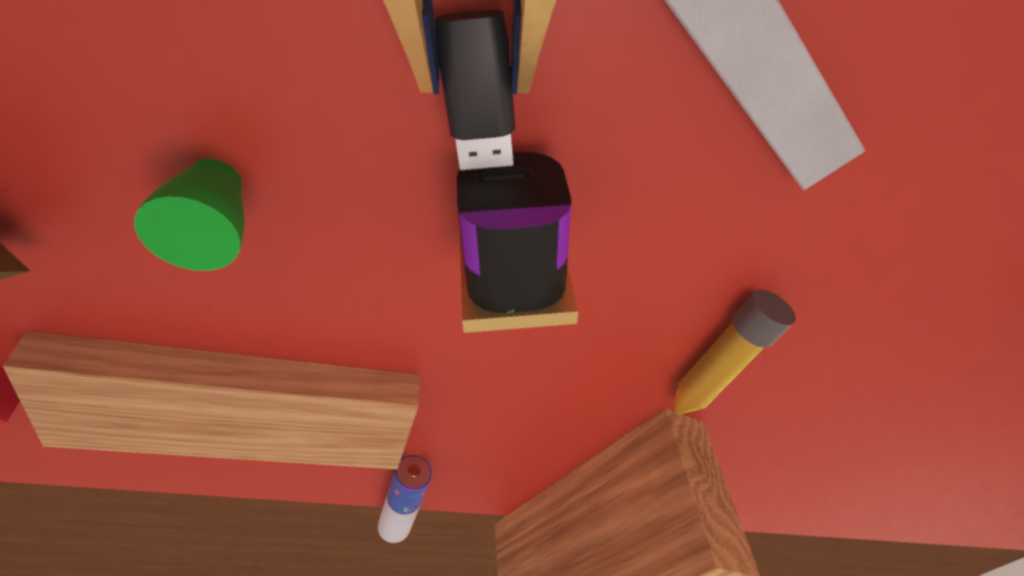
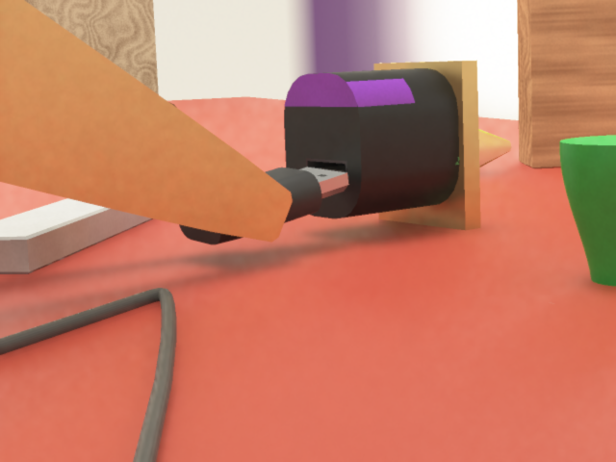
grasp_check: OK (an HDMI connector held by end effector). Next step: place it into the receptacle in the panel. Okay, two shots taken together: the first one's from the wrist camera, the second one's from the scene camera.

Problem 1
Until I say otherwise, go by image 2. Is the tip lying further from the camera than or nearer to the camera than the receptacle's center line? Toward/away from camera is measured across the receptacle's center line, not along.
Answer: nearer
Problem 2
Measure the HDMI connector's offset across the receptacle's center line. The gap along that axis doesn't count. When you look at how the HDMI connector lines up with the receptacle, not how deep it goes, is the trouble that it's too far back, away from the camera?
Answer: No
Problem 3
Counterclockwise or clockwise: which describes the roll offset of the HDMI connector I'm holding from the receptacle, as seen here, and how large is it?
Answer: Clockwise, 3°.
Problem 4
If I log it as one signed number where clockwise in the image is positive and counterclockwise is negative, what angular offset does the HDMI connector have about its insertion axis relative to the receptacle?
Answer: 3°
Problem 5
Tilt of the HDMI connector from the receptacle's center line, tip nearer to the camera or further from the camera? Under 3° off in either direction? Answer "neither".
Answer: neither
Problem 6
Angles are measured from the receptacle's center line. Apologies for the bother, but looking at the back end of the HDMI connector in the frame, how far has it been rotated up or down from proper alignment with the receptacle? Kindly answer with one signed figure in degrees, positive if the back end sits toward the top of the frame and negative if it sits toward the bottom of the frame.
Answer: -9°
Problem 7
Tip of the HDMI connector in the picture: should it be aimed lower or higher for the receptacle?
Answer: lower
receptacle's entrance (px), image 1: [504, 174]
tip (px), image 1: [486, 164]
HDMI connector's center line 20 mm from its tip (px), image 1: [477, 89]
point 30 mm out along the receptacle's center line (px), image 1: [500, 65]
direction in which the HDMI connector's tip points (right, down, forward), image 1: [0.08, 0.80, 0.60]
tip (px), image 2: [328, 179]
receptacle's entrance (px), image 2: [326, 172]
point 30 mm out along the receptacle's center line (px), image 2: [217, 184]
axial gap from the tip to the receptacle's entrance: 2.8 mm
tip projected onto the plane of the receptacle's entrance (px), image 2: [338, 178]
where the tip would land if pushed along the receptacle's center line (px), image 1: [487, 173]
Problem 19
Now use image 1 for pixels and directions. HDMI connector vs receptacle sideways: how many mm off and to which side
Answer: 4.5 mm, left
